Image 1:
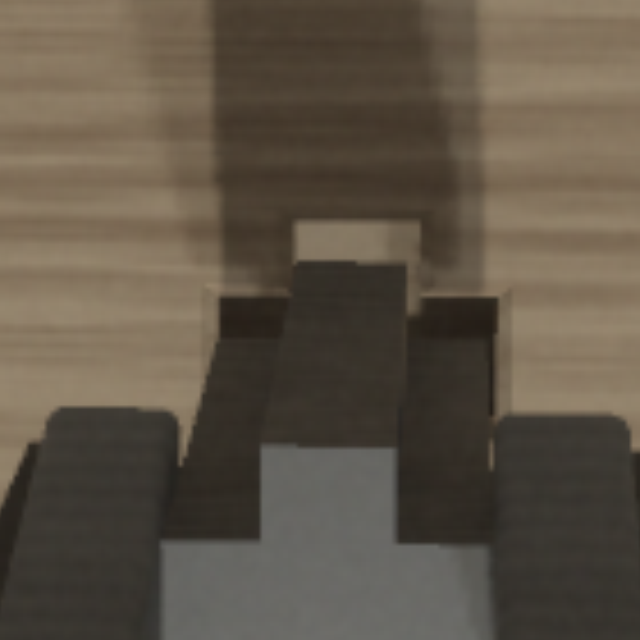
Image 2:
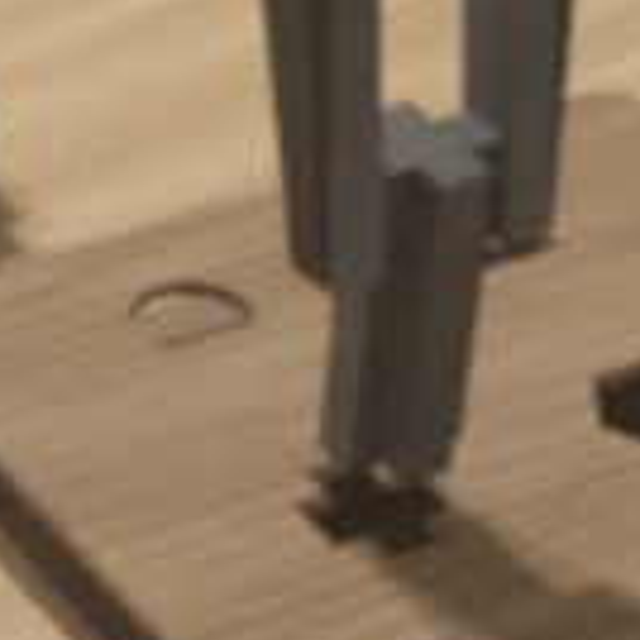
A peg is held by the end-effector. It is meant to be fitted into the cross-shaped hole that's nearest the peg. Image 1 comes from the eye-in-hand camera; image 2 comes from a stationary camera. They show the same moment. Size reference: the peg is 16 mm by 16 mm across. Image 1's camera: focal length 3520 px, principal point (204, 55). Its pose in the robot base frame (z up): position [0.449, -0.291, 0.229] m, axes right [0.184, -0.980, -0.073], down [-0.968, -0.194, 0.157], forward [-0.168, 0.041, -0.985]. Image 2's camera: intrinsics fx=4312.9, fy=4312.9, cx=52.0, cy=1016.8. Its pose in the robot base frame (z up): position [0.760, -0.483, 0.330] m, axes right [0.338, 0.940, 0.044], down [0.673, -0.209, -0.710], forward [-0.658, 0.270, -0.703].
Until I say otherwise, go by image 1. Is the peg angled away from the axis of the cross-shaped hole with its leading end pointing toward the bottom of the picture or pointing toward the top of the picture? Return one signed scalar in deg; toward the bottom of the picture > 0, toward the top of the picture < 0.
0
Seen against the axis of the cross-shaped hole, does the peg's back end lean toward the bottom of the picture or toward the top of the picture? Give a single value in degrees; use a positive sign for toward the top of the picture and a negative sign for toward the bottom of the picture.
0
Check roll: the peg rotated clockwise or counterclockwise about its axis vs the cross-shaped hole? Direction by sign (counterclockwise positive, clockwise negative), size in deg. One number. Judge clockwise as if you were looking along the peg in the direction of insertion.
0
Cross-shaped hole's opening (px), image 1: (356, 362)
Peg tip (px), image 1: (351, 393)
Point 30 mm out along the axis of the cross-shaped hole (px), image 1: (339, 497)
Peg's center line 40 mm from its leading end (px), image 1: (328, 601)
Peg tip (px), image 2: (389, 441)
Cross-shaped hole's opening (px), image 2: (379, 503)
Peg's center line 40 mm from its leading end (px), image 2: (424, 151)
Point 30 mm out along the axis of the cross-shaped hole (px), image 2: (405, 293)
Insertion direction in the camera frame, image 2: [-0.04, 0.71, 0.70]
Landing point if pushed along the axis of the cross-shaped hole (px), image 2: (381, 505)
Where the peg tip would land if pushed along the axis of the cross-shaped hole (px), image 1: (356, 355)
